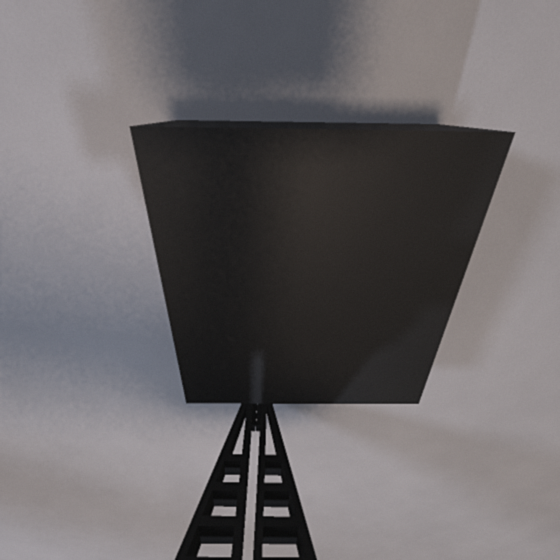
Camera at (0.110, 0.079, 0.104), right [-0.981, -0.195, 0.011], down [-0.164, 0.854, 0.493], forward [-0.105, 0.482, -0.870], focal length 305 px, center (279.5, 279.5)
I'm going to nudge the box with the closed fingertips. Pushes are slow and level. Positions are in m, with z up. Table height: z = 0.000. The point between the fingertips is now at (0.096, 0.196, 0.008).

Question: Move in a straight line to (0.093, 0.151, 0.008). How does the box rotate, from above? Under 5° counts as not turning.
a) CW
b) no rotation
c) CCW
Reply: b

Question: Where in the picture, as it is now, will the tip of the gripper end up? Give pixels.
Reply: (285, 322)

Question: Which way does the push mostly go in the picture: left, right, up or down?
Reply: up

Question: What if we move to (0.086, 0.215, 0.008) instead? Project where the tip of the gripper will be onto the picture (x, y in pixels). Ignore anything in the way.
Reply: (272, 427)
